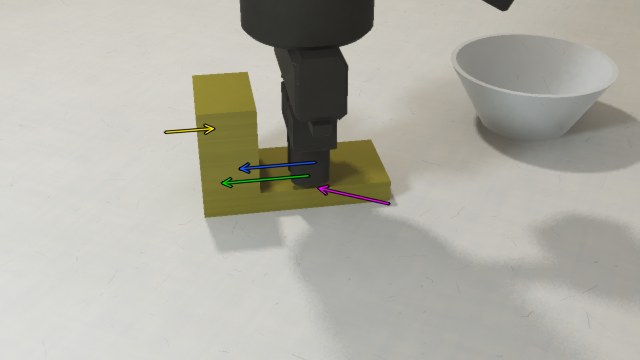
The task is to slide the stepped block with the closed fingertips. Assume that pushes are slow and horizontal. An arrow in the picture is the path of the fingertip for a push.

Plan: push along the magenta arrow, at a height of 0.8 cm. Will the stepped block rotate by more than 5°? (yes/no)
yes
